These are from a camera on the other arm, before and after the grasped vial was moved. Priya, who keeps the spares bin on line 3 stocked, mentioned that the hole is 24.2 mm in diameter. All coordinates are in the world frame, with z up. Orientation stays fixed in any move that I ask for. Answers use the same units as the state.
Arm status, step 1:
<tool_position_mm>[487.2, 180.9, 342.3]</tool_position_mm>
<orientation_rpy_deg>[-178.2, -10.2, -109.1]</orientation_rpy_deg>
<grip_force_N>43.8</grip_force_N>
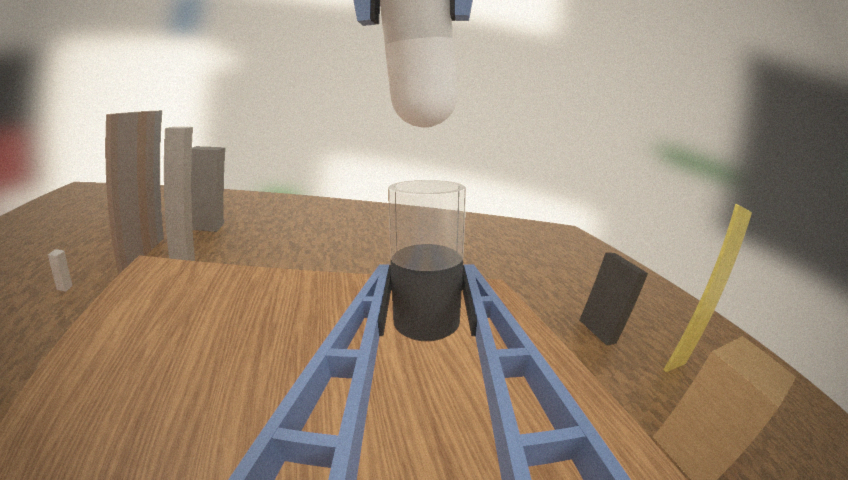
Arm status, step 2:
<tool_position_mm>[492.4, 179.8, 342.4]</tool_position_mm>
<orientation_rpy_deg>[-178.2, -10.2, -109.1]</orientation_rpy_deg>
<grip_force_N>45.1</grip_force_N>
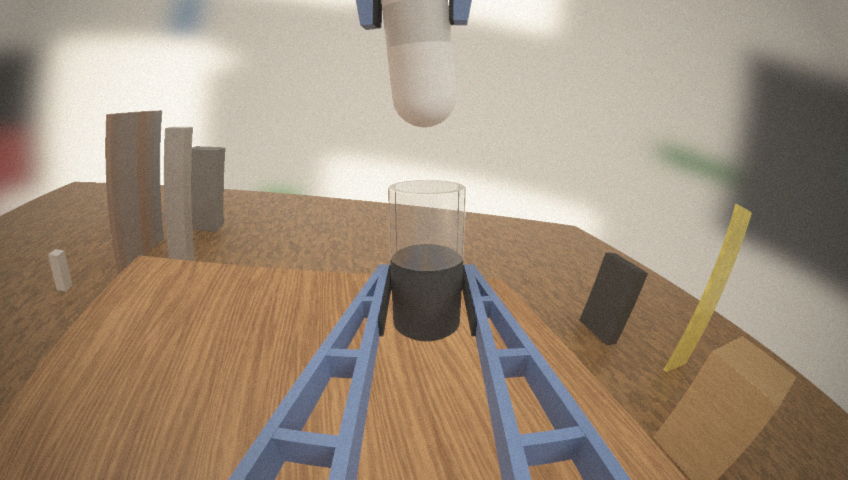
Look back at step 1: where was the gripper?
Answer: [487.2, 180.9, 342.3]
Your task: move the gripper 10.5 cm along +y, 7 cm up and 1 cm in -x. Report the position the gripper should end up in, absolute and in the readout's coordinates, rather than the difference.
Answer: [482.4, 284.8, 412.4]
